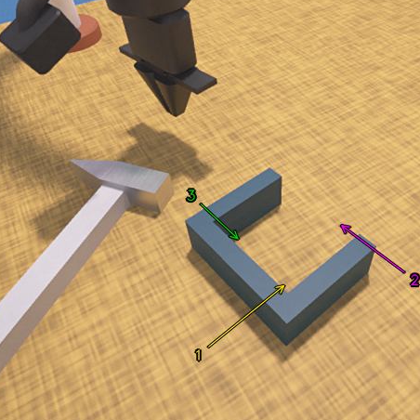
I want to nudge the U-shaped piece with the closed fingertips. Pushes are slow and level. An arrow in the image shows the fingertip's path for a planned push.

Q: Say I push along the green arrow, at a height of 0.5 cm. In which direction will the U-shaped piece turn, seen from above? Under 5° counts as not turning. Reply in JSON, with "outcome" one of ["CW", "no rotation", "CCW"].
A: {"outcome": "no rotation"}
